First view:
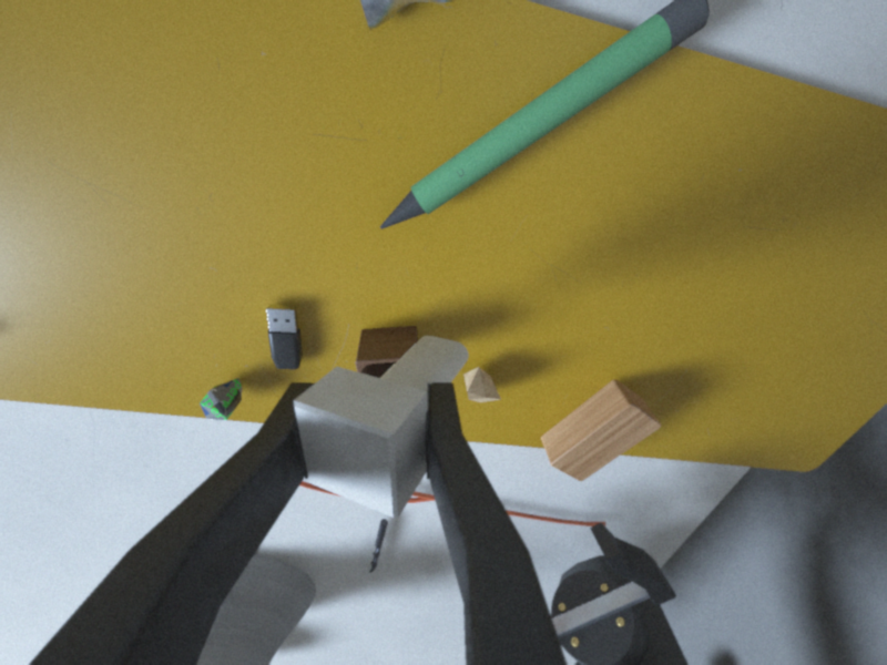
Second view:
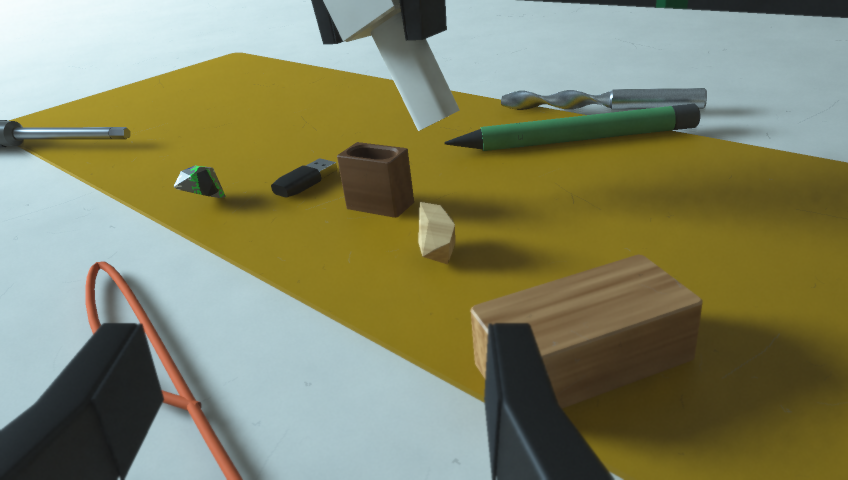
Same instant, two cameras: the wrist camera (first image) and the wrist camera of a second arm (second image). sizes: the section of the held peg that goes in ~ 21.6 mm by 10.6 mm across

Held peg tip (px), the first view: [443, 350]
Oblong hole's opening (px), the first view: [388, 373]
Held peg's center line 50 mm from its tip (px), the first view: [376, 426]
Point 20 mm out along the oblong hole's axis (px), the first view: [386, 405]
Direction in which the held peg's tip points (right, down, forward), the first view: [0.40, -0.42, 0.81]
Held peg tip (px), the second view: [438, 120]
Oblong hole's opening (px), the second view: [372, 151]
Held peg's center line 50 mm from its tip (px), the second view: [385, 10]
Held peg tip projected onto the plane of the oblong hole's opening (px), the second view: [440, 141]
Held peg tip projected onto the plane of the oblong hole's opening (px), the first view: [441, 337]

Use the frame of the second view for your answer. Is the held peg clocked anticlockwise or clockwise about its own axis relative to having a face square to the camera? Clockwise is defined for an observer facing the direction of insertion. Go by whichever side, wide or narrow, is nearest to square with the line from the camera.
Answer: Clockwise

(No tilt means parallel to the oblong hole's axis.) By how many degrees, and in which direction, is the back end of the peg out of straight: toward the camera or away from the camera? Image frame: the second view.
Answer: 21°, away from the camera

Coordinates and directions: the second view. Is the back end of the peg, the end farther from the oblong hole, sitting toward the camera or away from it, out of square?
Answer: Away from it

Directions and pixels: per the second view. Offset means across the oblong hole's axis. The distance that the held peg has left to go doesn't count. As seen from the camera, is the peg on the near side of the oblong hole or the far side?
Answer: far

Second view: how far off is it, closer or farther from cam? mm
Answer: farther, 2 mm

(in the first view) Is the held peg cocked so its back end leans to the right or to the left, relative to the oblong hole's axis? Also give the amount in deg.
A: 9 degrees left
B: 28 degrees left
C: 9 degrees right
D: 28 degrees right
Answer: B
